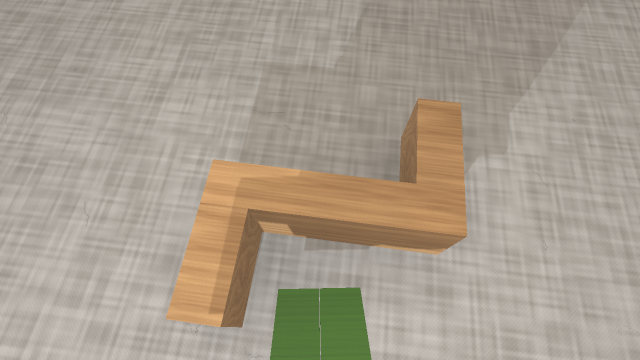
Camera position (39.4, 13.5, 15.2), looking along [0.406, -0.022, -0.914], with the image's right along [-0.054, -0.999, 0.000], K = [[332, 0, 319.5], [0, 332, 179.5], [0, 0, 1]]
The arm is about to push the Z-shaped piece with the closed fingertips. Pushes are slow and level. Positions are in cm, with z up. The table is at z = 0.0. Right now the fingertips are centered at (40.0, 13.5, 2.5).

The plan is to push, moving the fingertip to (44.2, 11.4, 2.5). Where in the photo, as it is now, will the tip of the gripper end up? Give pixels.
(365, 197)

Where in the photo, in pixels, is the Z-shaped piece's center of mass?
(332, 210)

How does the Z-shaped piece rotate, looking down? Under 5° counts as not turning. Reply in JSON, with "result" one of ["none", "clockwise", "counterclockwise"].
{"result": "counterclockwise"}

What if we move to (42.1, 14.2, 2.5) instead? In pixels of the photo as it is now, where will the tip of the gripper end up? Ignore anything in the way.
(297, 252)
